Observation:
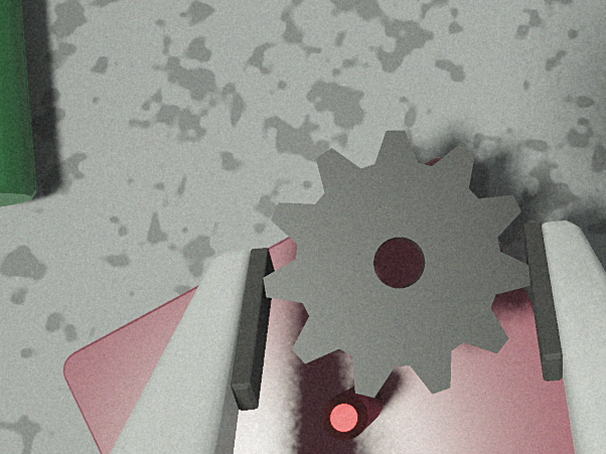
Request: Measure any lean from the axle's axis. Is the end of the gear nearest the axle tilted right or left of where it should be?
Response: left
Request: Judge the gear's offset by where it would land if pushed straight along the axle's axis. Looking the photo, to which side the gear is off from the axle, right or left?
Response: Right
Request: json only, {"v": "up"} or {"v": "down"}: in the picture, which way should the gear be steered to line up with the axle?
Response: {"v": "down"}
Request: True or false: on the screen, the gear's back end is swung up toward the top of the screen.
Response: False
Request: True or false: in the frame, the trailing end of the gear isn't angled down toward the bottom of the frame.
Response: False
